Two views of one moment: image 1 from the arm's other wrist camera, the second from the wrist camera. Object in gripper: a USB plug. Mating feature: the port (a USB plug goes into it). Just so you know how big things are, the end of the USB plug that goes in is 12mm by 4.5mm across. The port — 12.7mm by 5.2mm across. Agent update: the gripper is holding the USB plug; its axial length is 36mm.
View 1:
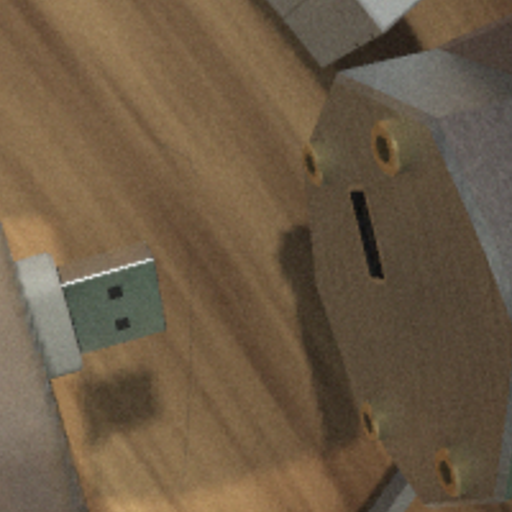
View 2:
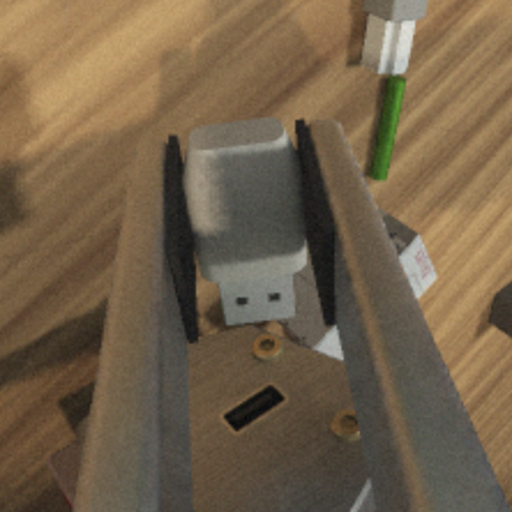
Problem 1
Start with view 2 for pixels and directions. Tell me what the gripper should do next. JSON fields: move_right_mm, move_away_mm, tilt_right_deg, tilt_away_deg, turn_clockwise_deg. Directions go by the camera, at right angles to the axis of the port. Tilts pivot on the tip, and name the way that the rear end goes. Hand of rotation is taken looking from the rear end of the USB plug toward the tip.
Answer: {"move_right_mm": -3.7, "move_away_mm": 2.7, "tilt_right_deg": 0, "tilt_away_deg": 0, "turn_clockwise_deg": -32}

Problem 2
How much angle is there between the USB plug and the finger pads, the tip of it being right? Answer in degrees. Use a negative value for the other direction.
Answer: +0.4
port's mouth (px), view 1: [367, 234]
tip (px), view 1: [156, 286]
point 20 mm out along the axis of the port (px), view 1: [240, 272]
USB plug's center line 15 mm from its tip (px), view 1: [46, 318]
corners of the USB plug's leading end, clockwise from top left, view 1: [145, 239], [154, 258], [167, 331], [158, 310]
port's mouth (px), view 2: [254, 407]
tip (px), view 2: [259, 312]
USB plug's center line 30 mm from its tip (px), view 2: [241, 170]
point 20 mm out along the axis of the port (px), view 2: [244, 348]
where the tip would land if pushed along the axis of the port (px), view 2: [273, 415]
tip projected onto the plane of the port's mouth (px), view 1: [376, 221]

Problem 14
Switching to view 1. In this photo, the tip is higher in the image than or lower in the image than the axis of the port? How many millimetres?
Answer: higher, 1.4 mm
